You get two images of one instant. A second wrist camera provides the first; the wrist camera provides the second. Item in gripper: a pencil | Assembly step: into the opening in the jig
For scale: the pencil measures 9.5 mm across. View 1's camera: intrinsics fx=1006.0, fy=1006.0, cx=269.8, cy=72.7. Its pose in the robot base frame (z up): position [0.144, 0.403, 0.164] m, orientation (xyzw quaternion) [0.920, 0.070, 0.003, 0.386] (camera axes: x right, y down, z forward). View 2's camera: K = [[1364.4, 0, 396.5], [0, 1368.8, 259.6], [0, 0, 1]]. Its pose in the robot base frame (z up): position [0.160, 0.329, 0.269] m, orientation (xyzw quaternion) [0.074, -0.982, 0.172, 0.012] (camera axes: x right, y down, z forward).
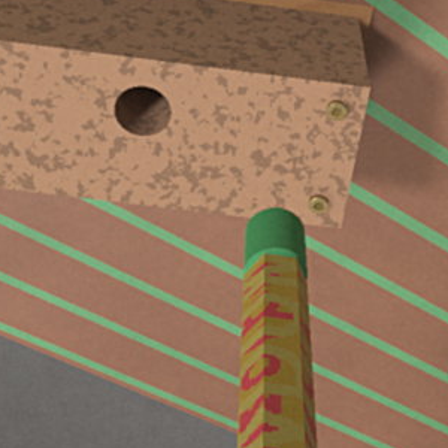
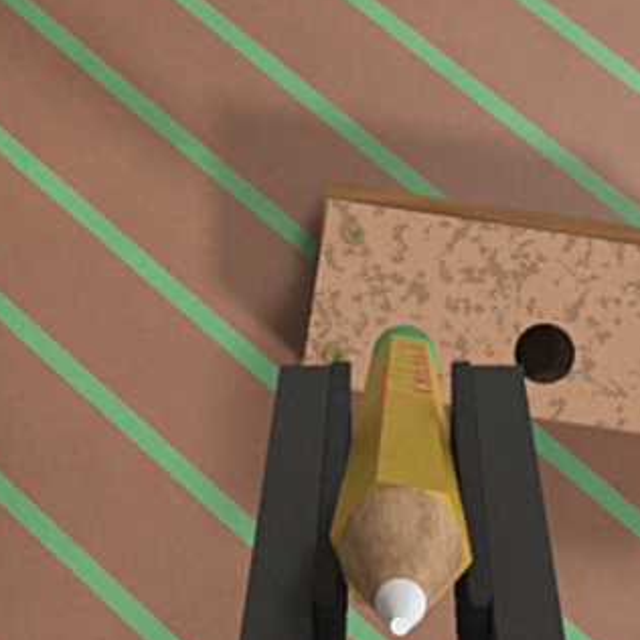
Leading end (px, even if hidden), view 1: (275,230)
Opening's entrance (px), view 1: (142,111)
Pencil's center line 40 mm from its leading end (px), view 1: (277,406)
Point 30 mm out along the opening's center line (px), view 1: (121,200)
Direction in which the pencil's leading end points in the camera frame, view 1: [0.00, -0.40, 0.92]
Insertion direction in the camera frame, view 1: [0.00, -0.46, 0.89]
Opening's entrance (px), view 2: (544,353)
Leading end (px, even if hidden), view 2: (403,355)
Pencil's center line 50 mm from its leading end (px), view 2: (403,402)
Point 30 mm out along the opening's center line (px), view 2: (565,362)
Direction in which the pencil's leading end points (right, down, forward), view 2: [0.01, -0.04, 1.00]
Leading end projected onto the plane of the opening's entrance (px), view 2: (402,346)
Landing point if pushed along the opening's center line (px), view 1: (275,116)

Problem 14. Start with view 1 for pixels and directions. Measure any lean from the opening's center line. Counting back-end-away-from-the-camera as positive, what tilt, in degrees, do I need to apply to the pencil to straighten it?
4 degrees
